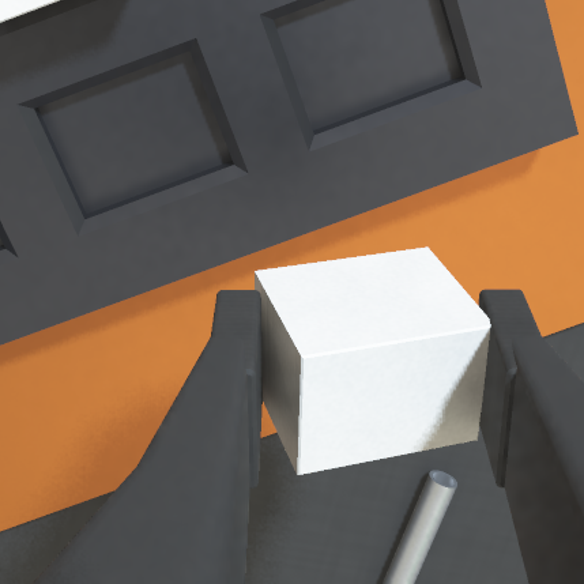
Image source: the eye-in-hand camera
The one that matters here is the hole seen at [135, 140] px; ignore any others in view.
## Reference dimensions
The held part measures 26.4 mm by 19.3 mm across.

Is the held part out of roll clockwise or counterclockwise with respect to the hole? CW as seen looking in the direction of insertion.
clockwise

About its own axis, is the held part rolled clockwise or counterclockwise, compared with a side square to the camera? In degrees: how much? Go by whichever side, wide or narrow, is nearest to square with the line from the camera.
29° clockwise

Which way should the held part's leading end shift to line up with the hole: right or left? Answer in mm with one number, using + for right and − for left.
-29.7

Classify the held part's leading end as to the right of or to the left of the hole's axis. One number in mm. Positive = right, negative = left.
29.7

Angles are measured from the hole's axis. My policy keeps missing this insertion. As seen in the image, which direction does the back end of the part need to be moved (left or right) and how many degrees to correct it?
Left, 11 degrees

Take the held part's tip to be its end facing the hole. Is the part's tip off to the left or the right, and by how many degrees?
The left, 11°

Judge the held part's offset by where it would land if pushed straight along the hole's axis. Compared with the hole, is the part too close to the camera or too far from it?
Too far

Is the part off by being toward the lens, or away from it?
Away from the lens, 19.0 mm.

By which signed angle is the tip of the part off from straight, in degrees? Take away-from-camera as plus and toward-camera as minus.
-10°

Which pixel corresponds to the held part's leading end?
(339, 314)

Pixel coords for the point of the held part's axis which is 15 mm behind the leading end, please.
(376, 371)

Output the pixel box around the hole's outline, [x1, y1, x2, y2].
[32, 52, 234, 223]

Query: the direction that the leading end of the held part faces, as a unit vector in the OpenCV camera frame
[-0.30, -0.48, 0.82]

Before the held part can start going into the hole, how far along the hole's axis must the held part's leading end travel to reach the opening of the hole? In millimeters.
Can't tell exactly when looking along the axis: roughly 27 to 47 mm. A look from the side would settle it.

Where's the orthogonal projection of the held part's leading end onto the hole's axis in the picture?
(121, 213)

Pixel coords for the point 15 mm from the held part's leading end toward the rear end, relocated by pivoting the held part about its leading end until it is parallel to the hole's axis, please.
(354, 359)
